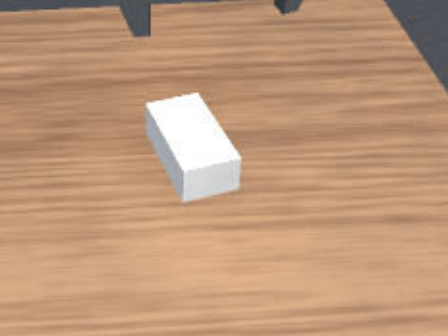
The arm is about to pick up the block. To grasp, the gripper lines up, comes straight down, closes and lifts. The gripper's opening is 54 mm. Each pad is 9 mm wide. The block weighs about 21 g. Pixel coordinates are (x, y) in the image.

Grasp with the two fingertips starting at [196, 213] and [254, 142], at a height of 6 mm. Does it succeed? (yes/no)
no
